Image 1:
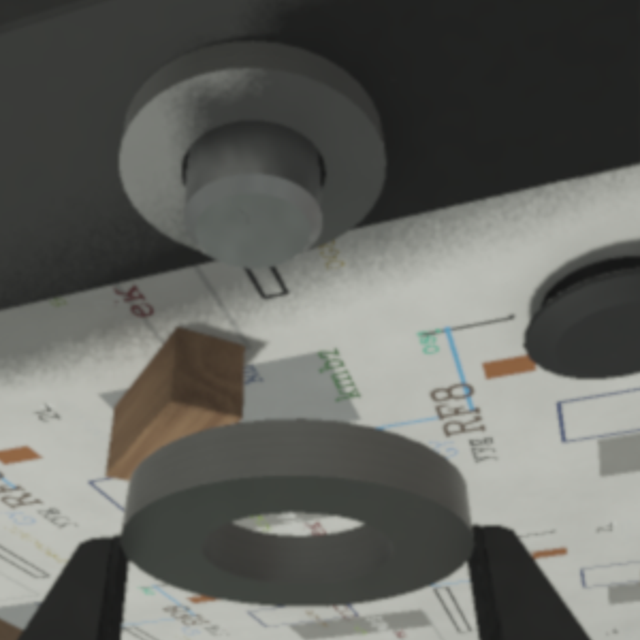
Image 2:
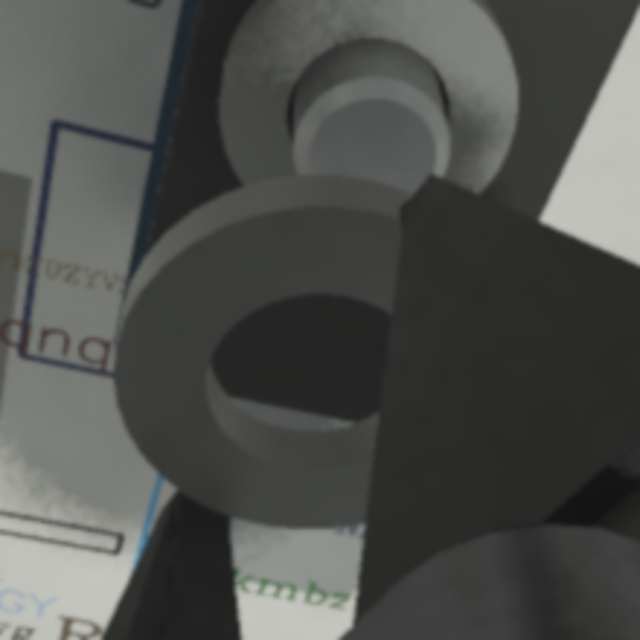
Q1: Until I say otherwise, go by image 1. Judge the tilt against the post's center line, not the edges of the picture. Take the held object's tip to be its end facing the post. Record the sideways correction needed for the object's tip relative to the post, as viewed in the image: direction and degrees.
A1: Left, 2°
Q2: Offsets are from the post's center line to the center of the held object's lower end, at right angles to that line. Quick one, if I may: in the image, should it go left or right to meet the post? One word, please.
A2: left
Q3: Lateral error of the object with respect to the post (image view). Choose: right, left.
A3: Right
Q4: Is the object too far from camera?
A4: Yes
